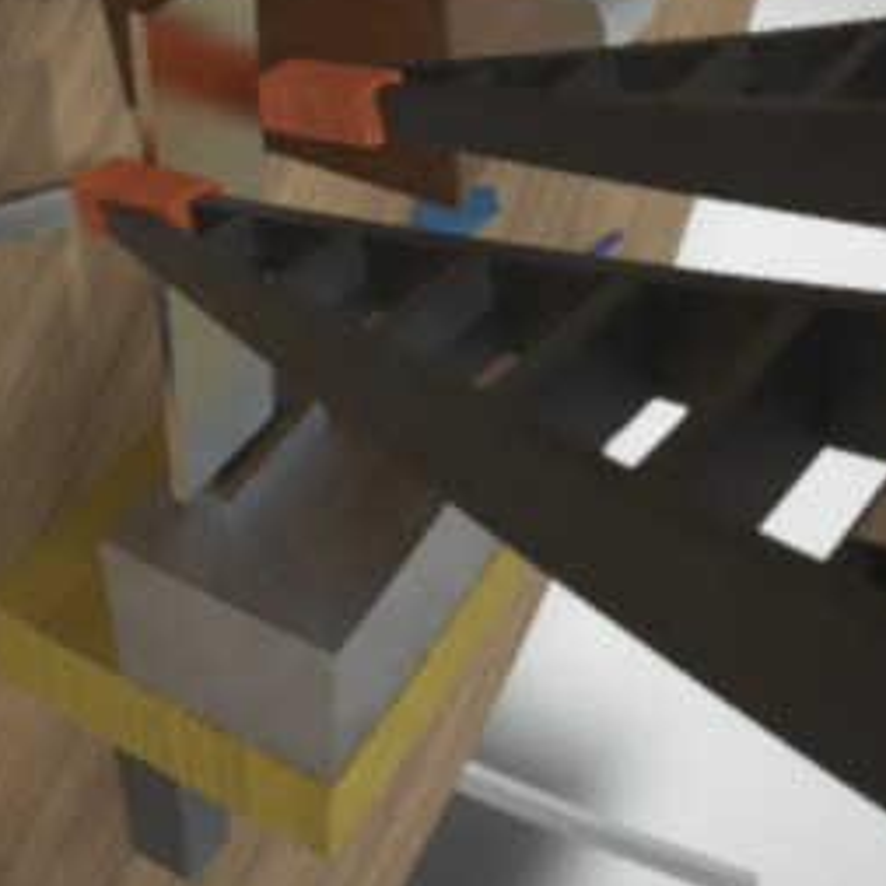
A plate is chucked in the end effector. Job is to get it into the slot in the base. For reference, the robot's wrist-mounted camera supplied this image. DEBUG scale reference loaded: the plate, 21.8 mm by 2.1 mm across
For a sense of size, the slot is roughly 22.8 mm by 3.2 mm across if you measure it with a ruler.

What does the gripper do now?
Tilt the plate's back end 4° toward the viewer, pivoting on its tip. Shift the plate 5.1 mm to the right and 14.2 mm away from the viewer. Then push it straight in.
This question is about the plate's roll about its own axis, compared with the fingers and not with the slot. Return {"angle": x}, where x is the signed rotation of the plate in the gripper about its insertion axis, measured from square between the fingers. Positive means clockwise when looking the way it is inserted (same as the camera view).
{"angle": -14}
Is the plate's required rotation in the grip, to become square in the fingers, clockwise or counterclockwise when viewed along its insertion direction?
Clockwise
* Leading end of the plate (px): [224, 455]
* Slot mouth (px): [258, 434]
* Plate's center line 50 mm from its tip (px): [206, 160]
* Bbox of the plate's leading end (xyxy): [173, 409, 272, 504]
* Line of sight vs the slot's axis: 43°
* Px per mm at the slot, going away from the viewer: 4.6
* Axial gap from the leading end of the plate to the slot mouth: 11.2 mm
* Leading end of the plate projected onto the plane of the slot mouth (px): [228, 505]
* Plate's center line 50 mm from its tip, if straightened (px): [204, 175]
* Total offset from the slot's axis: 15.0 mm
